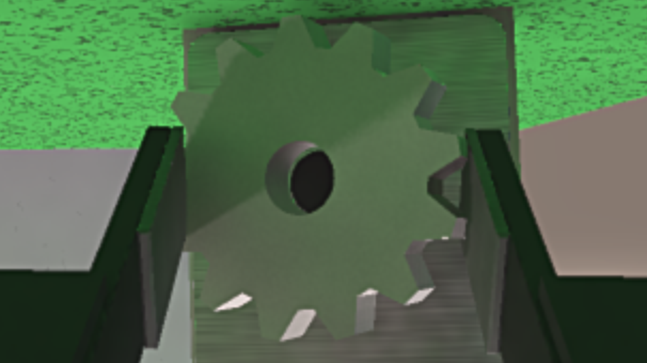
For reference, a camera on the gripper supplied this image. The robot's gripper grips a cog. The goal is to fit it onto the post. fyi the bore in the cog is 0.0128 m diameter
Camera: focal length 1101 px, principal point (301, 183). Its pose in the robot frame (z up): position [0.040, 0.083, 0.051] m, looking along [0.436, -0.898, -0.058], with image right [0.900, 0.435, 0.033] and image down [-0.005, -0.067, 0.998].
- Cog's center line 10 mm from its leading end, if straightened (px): (311, 177)
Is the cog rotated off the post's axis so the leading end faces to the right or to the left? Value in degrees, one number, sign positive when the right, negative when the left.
10.1
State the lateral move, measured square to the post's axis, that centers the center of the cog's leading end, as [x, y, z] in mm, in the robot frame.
[-0.9, -0.7, 0.0]
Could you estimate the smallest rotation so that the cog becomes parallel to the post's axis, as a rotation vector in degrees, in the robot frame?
[0, 0, -10]
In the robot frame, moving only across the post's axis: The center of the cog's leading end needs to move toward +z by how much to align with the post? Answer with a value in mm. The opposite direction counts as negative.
0.0
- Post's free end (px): (322, 183)
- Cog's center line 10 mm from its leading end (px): (301, 178)
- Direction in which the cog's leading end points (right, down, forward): [0.35, 0.04, 0.94]
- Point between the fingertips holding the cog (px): (323, 178)
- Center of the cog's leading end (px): (321, 180)
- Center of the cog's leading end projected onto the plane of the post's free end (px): (328, 183)
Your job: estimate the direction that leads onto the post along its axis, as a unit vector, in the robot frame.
[0.59, -0.81, 0.00]
